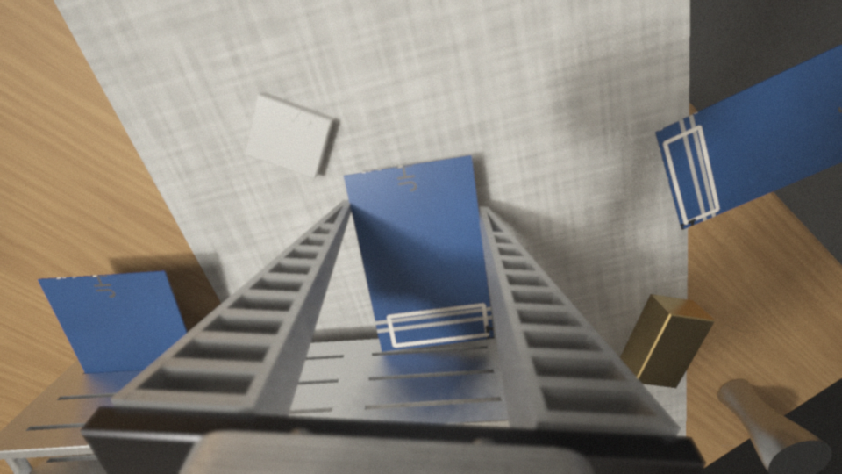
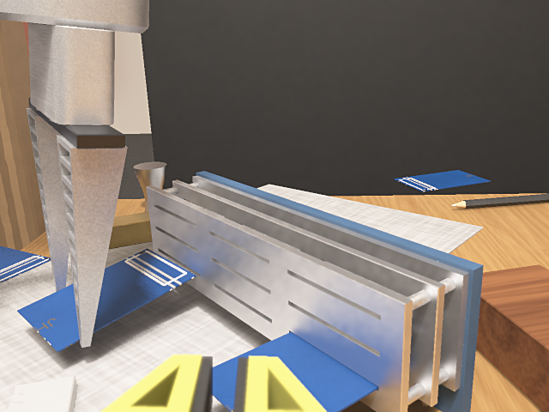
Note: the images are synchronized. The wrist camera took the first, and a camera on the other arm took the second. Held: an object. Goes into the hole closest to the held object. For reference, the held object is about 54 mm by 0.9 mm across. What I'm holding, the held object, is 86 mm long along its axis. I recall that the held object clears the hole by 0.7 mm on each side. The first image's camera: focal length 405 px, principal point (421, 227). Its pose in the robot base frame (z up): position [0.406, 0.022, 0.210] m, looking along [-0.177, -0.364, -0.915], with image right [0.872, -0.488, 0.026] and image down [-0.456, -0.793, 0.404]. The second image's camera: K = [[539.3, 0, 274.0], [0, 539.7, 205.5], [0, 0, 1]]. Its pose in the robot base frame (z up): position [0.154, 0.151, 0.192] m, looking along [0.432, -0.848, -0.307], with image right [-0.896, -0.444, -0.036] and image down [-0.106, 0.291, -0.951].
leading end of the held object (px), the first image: (437, 345)
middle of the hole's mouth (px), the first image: (429, 350)
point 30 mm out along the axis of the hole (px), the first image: (426, 297)
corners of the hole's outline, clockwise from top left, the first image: (372, 352), (486, 345), (487, 348), (372, 356)
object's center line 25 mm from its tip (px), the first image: (429, 297)
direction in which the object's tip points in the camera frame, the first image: [0.16, 0.95, 0.28]
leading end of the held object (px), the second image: (170, 261)
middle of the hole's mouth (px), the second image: (177, 261)
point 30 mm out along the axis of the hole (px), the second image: (132, 275)
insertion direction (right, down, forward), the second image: [0.79, -0.22, 0.57]
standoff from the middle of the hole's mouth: 3.1 mm
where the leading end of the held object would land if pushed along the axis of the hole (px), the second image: (175, 260)
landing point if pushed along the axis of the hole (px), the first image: (437, 350)
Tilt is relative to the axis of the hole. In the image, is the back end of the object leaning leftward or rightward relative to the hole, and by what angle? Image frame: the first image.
Leftward, 6°
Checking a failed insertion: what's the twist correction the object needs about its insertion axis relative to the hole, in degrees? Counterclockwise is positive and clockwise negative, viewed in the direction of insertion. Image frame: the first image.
3°
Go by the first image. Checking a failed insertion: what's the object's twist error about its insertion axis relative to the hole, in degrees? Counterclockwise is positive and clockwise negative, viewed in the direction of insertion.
-3°
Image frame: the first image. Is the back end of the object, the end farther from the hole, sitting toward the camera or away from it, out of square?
Away from it
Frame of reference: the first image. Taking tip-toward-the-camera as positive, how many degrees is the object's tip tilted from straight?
8 degrees
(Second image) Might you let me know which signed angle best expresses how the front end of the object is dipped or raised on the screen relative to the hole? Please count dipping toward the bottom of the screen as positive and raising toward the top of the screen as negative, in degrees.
-9°
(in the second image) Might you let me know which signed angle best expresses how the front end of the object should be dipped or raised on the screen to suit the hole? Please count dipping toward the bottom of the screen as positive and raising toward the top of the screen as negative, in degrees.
+9°
